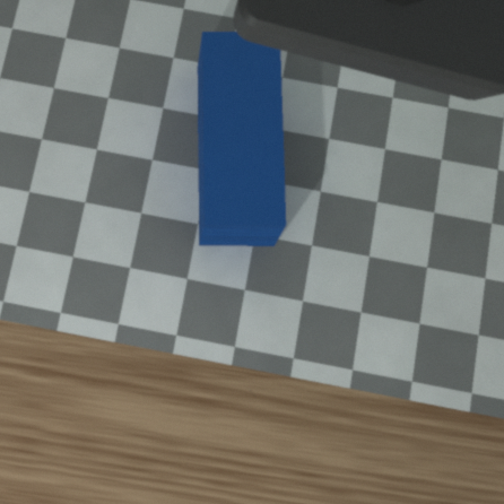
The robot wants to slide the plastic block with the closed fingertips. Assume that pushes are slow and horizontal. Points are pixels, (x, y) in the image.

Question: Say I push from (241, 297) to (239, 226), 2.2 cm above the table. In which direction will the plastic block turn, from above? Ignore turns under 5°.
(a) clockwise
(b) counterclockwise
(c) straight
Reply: c
